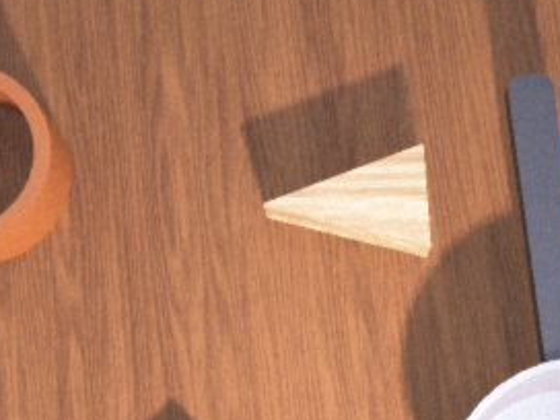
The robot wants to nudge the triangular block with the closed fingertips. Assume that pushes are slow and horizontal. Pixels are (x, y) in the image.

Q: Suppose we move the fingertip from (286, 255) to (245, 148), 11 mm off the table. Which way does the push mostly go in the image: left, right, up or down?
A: up

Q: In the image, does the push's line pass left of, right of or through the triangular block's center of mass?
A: Left of it

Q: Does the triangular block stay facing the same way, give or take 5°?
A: No
